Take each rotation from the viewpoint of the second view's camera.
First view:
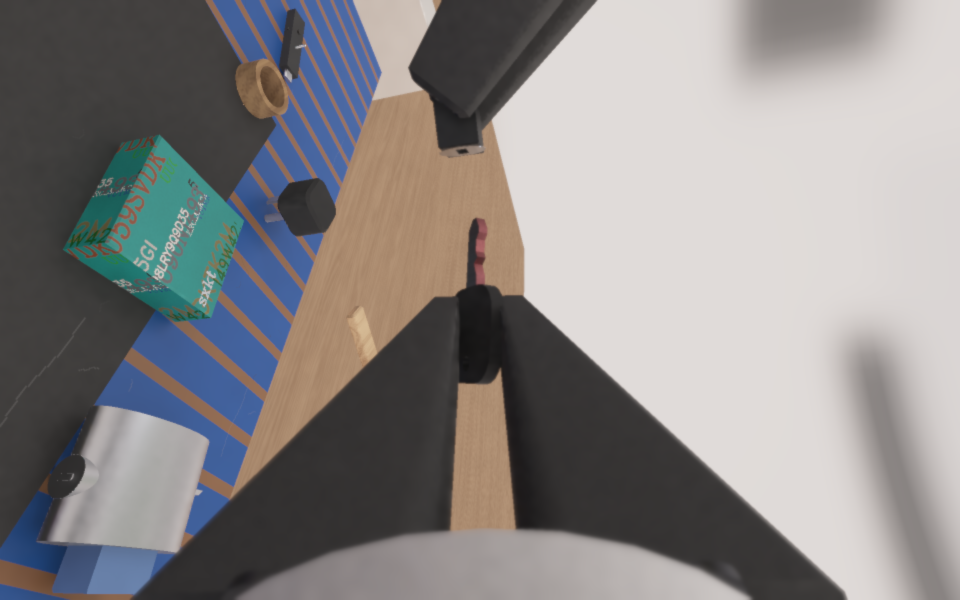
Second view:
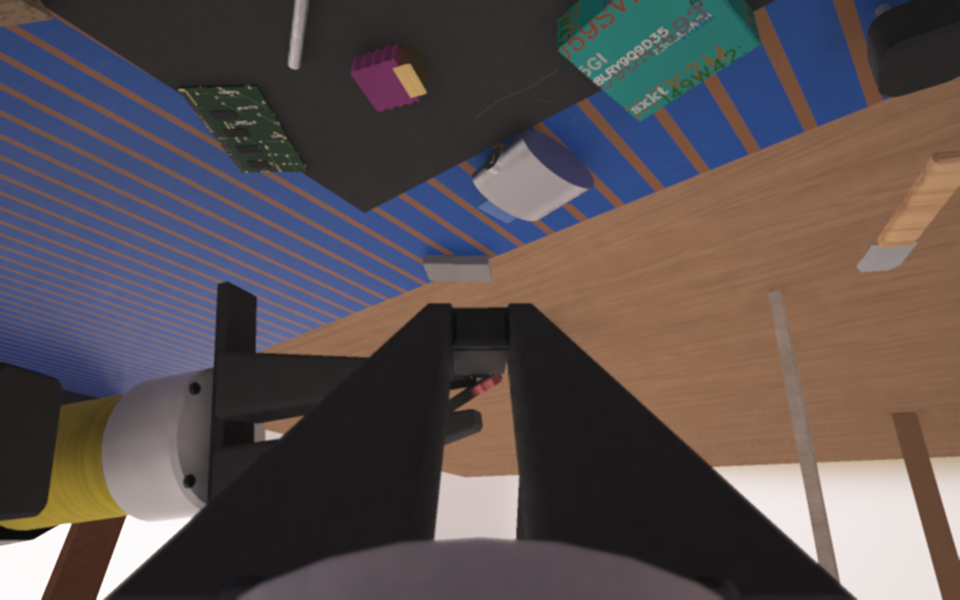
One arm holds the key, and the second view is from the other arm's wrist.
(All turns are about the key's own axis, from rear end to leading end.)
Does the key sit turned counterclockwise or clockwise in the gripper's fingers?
counterclockwise
